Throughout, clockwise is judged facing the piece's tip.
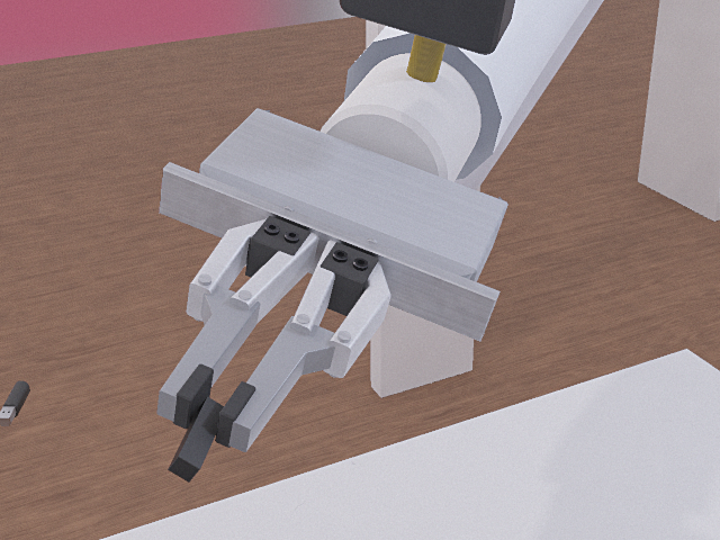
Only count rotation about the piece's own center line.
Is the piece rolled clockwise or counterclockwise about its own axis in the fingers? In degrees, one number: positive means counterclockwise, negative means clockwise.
-20
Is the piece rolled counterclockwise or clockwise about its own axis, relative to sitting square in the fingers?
clockwise
